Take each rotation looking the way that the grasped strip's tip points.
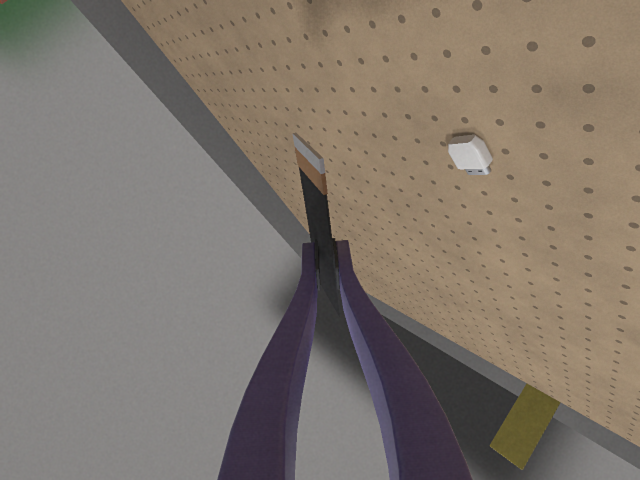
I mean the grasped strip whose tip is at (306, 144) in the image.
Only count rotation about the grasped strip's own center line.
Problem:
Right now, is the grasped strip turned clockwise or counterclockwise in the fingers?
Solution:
clockwise
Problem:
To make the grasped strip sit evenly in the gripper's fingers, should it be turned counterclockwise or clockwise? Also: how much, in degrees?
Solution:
counterclockwise, 19 degrees
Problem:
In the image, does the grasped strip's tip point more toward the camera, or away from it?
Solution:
toward
